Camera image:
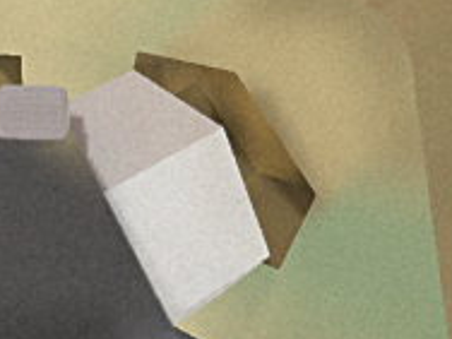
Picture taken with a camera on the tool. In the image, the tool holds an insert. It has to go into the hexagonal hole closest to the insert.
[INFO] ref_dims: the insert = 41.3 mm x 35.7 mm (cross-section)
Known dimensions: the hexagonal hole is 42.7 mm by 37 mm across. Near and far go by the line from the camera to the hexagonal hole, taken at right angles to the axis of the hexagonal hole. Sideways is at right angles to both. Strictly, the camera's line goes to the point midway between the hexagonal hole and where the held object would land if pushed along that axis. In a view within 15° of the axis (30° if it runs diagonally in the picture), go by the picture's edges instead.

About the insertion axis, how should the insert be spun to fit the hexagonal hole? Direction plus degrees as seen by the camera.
CCW 14°
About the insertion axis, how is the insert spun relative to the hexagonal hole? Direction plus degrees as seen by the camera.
CW 14°
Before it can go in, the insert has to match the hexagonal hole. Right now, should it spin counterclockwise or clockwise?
counterclockwise
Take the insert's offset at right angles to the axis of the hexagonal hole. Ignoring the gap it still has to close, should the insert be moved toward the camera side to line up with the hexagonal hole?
Yes
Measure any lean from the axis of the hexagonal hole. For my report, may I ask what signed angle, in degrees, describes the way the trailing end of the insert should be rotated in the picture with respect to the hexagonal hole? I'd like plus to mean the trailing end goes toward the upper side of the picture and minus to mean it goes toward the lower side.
-6°
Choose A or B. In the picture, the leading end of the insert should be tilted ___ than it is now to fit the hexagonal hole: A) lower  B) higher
B
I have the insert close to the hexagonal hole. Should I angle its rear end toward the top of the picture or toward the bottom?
Bottom
